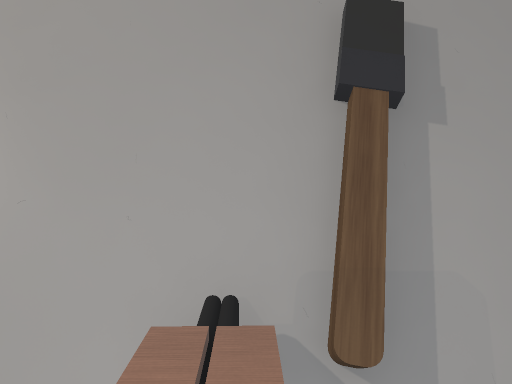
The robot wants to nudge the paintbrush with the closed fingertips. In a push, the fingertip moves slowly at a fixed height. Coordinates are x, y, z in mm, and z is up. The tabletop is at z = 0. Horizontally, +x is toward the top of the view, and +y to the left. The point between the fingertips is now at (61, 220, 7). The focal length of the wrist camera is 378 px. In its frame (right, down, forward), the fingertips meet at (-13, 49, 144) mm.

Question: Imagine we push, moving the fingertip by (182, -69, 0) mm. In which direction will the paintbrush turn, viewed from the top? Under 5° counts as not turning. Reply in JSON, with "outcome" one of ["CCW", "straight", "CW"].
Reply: {"outcome": "straight"}

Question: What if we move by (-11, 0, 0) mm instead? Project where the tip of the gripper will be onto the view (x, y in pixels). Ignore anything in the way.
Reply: (220, 352)

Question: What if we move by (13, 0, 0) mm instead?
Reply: (223, 288)

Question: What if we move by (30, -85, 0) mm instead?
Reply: (426, 247)

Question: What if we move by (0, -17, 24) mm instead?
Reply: (270, 310)
